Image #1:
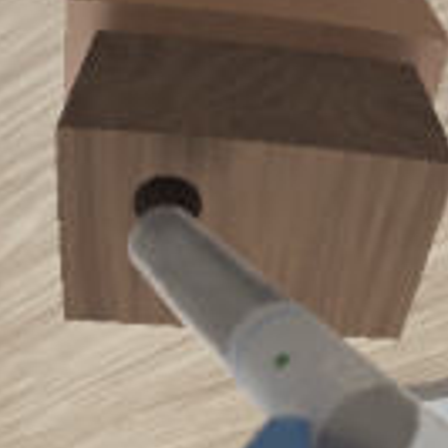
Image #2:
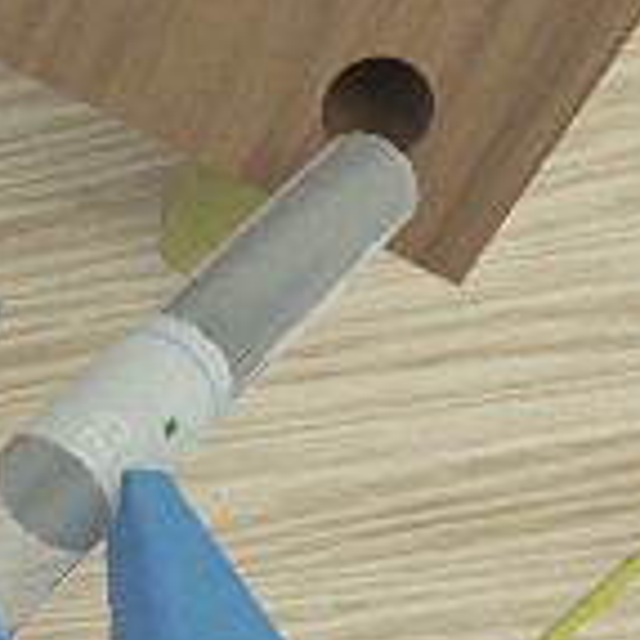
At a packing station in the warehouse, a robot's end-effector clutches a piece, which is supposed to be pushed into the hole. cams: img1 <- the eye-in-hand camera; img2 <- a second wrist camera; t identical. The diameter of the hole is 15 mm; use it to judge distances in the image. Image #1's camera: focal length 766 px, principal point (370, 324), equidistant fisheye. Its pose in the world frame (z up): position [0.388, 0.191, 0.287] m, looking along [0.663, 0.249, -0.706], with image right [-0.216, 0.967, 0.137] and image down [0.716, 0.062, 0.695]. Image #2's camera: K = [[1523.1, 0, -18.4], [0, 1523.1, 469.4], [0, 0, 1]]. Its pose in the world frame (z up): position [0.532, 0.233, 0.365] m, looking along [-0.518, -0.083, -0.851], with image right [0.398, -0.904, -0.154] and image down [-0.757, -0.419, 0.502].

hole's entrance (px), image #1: (167, 204)
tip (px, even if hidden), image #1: (161, 239)
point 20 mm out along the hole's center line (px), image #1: (160, 264)
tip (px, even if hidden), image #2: (369, 180)
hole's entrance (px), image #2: (377, 110)
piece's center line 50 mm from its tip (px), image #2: (170, 375)
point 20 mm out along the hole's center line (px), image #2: (387, 158)
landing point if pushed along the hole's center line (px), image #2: (361, 137)
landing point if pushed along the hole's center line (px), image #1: (168, 188)

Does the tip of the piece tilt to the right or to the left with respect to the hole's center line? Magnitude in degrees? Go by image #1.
left, 20°

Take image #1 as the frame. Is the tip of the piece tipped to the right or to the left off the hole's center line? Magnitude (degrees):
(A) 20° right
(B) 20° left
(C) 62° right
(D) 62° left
B

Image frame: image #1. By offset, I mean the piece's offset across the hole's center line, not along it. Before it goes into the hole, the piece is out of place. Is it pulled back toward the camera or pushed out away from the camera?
Pulled back

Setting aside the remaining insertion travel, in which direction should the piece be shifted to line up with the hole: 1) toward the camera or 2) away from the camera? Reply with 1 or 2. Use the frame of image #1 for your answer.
2

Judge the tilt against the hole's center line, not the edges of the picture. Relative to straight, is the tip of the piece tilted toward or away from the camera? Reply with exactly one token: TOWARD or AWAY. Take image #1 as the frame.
AWAY

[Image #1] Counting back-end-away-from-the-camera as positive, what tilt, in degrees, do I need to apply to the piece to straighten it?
21 degrees

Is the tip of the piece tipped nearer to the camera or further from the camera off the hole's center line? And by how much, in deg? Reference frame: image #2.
nearer, 1°
